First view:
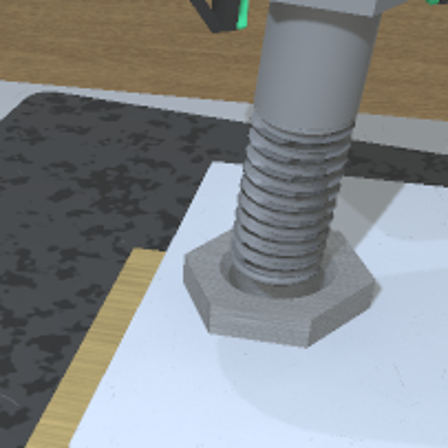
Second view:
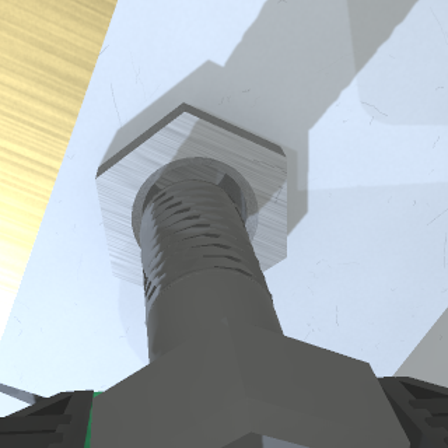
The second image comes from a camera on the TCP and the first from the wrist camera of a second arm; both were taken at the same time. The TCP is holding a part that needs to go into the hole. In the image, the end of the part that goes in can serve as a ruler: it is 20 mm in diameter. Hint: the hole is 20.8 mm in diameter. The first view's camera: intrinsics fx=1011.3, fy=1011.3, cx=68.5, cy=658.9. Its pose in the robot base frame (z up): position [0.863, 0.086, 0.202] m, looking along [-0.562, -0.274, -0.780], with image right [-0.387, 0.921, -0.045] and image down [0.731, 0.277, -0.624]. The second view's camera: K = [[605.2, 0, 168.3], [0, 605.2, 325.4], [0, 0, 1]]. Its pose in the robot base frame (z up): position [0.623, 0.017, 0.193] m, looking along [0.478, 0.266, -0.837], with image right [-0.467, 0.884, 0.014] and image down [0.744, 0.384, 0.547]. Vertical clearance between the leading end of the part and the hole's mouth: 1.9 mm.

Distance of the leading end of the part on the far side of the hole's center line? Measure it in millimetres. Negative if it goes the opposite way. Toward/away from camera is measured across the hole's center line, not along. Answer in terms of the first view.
-0.6
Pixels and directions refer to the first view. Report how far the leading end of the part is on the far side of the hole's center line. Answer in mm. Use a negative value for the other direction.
-0.6
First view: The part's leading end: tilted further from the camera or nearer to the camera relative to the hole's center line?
further
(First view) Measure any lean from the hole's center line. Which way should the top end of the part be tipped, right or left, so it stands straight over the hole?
It should be tipped left.
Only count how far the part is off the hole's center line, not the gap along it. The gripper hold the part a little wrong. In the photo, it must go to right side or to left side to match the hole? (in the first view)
Right side
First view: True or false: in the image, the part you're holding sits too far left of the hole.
True
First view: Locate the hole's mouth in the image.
[277, 266]
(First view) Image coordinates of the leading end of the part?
[274, 259]
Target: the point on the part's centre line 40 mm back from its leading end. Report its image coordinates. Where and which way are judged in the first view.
[314, 60]
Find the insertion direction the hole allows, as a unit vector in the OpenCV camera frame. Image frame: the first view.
[0.04, 0.62, 0.78]
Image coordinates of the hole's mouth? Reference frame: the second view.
[195, 219]
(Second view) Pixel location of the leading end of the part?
[190, 225]
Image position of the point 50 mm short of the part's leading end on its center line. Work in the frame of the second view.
[228, 409]
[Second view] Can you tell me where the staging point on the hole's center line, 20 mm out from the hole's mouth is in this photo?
[201, 267]
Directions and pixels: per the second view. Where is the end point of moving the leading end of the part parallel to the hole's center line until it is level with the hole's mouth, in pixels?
[190, 221]
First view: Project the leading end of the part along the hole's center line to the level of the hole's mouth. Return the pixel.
[273, 268]
